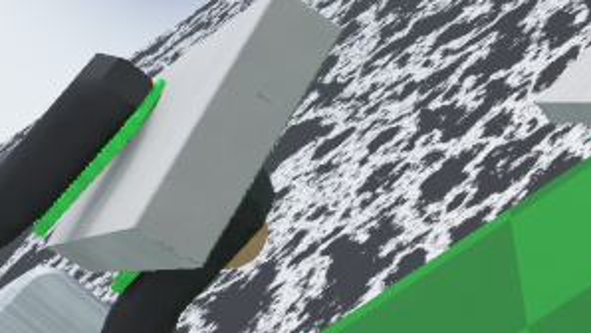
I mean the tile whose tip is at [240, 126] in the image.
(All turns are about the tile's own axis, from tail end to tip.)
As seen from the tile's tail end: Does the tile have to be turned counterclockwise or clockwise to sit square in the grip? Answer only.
Counterclockwise

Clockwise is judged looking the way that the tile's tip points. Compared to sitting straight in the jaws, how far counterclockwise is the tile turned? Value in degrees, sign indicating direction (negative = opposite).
-8
